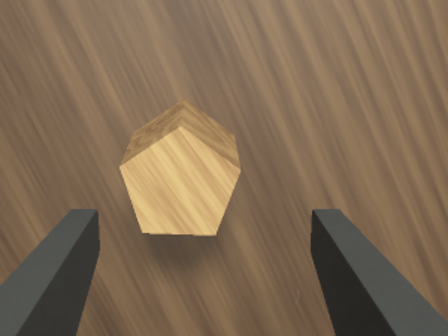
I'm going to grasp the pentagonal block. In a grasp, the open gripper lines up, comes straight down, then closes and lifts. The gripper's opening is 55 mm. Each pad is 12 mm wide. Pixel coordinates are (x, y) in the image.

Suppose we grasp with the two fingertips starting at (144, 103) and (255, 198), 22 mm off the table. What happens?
It's held firmly, and lifts cleanly.
